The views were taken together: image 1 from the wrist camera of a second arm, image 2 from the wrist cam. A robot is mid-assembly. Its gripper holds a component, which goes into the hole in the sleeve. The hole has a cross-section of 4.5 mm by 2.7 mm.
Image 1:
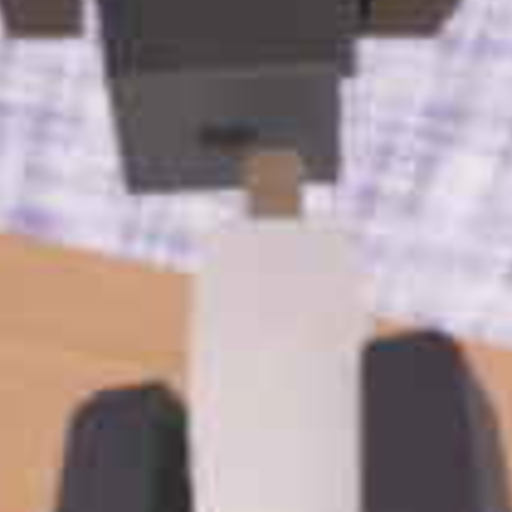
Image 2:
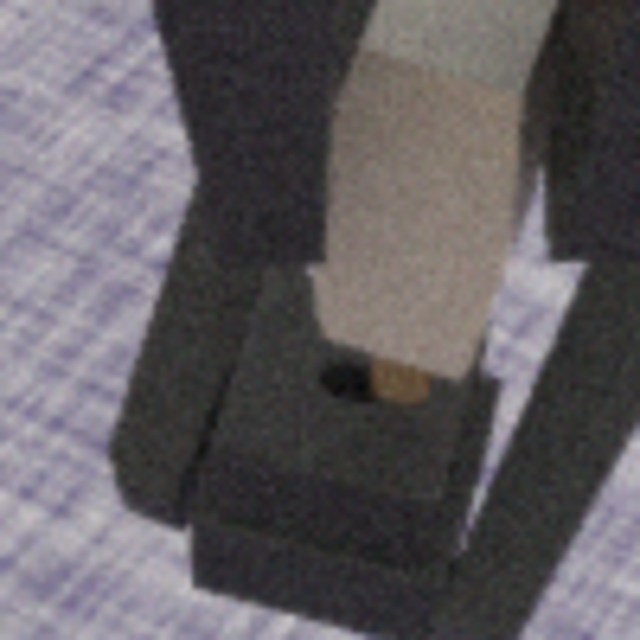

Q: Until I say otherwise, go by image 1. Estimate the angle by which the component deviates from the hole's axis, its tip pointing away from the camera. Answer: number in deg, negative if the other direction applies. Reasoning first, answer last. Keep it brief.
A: If it were straight, the component would be seen about 55° from end-on
It's seen about 47° from end-on
Its rear end leans 55 - 47 = 8° towards the camera, so its tip points away from the camera
Answer: 8

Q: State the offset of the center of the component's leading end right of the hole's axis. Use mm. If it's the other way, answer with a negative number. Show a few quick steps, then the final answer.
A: Tip at (275, 159), hole at (226, 137)
Gap along the axis ≈ 1.8 mm
Pushed straight in, it lands at (274, 138)
Its miss has a component of 47.7 px right
Scale that way ≈ 14.22 px/mm
Offset = 47.7 / 14.22 = 3.4 mm
Answer: 3.4
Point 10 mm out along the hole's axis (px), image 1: (227, 259)
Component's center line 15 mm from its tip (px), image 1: (278, 329)
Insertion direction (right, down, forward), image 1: [0.03, -0.93, 0.37]
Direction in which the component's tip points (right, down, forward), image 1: [0.04, -0.87, 0.49]
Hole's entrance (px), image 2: (351, 382)
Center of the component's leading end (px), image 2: (398, 389)
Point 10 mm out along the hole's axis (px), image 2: (357, 310)
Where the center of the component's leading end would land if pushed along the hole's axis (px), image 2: (397, 400)

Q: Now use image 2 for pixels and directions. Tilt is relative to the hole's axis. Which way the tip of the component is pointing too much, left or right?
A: It points too much to the left.
